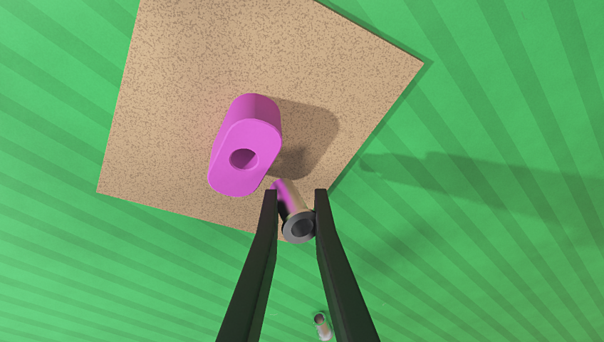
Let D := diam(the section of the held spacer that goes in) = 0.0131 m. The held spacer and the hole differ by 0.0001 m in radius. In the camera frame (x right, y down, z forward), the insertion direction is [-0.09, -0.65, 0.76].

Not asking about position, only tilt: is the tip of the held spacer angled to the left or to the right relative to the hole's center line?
Left
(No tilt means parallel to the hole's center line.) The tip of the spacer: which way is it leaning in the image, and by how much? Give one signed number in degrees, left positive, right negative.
14°
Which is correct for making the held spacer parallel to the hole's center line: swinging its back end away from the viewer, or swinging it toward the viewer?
Away
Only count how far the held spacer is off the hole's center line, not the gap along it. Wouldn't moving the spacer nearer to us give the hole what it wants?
Yes
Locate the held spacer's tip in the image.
(281, 189)
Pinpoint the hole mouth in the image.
(244, 160)
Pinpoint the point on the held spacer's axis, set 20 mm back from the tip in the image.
(294, 212)
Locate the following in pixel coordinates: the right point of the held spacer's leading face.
(294, 187)
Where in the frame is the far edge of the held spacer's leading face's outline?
(282, 199)
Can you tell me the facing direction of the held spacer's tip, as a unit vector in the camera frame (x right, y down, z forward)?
[-0.33, -0.50, 0.80]
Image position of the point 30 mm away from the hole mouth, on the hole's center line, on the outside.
(241, 203)
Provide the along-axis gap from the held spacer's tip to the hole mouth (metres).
0.0095
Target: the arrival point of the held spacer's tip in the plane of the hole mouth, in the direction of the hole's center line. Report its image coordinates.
(281, 176)
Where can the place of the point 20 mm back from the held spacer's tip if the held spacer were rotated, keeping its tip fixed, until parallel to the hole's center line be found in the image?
(283, 218)
